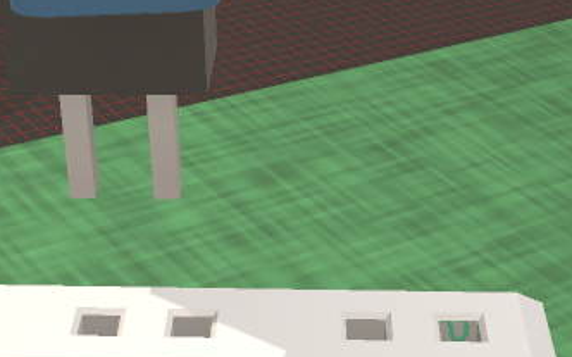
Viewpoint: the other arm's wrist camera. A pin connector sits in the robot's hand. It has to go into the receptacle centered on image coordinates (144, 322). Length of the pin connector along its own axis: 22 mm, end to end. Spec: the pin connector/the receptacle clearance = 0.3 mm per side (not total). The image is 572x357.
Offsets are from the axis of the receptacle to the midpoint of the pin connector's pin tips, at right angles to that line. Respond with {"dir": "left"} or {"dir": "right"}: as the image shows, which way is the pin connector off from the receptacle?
{"dir": "left"}
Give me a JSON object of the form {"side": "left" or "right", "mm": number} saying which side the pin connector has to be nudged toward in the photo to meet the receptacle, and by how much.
{"side": "right", "mm": 0.7}
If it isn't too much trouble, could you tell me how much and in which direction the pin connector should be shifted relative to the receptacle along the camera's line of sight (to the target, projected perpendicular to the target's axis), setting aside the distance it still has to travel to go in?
11.3 mm toward the camera
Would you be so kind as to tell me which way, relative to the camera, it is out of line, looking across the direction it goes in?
Away from the camera
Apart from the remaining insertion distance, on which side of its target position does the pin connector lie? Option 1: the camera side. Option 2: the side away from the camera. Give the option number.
2
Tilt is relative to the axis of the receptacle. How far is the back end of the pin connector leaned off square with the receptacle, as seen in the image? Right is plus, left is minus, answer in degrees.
-2°
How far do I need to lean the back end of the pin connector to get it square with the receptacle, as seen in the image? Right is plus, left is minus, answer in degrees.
2°
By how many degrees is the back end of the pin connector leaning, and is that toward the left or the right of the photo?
2°, toward the left.
